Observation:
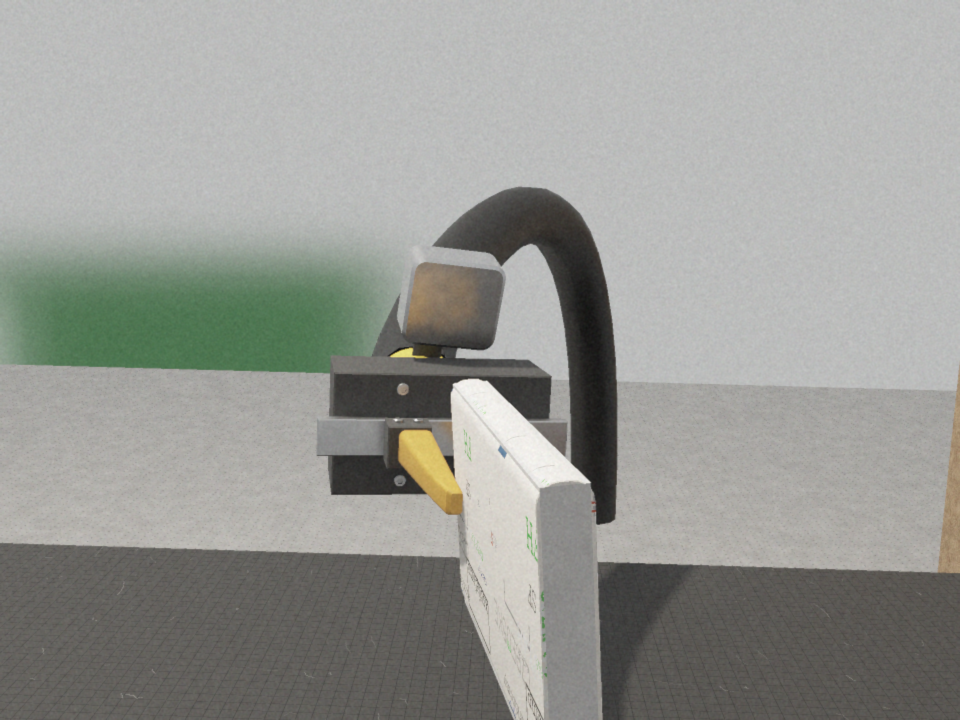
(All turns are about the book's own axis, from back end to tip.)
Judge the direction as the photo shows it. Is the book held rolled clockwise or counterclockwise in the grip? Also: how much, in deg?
counterclockwise, 5°
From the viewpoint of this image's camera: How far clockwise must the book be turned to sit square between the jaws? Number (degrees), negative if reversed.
5
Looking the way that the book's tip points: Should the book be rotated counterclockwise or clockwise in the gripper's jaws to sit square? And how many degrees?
counterclockwise, 5°
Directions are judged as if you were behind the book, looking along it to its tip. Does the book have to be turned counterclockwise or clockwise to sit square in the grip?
counterclockwise
